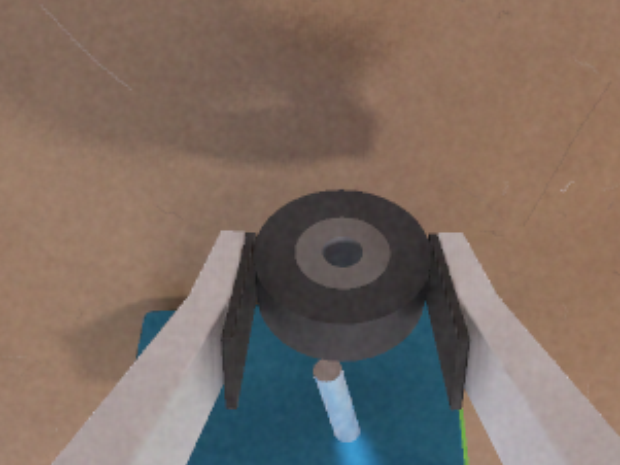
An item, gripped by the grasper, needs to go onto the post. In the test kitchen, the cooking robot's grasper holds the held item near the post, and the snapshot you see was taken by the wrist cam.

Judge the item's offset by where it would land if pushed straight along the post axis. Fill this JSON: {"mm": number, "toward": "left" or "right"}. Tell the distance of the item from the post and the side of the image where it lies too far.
{"mm": 7.8, "toward": "right"}

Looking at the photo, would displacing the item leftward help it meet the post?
Yes

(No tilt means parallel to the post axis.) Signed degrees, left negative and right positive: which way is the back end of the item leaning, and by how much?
+10°
